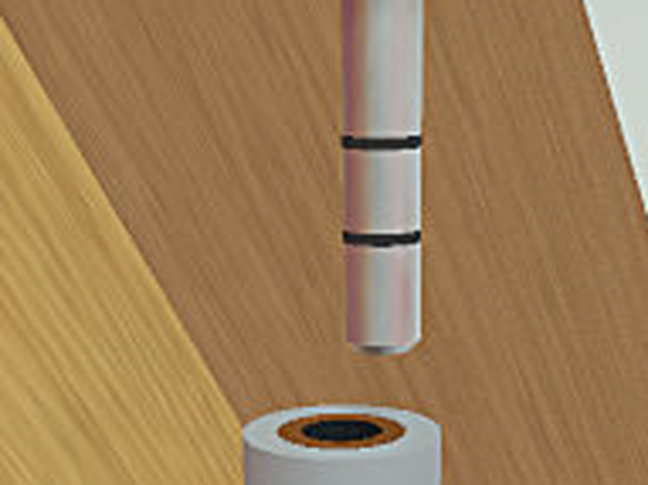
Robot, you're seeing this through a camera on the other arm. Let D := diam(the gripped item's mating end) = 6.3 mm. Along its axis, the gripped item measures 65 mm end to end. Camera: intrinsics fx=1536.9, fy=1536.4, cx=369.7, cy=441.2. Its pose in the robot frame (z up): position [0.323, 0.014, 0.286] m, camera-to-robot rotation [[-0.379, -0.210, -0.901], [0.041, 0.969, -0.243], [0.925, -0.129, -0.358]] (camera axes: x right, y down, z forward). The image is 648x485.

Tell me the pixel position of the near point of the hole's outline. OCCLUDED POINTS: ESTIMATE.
(341, 442)
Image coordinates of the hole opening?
(341, 430)
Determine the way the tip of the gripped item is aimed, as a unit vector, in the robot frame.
[-0.46, 0.86, -0.22]
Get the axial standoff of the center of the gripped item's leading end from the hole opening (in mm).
6.5 mm
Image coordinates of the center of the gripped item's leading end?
(381, 349)
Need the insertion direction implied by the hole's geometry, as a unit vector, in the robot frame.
[-0.46, 0.86, -0.22]
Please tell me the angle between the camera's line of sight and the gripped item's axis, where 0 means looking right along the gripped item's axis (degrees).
77.0 degrees
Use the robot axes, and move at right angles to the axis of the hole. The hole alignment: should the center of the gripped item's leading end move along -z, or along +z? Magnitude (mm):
-z, 2.6 mm
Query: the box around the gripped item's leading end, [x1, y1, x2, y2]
[355, 343, 408, 355]
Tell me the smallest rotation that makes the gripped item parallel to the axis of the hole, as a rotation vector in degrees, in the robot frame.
[0, 0, 0]
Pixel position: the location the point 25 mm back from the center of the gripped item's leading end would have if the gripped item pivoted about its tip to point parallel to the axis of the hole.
(381, 35)
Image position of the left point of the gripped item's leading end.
(354, 349)
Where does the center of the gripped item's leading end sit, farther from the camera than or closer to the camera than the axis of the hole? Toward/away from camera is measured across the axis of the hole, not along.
farther
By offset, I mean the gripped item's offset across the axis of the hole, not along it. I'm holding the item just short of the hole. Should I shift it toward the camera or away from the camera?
I should shift it toward the camera.
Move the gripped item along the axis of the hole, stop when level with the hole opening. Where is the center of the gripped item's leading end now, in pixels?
(381, 424)
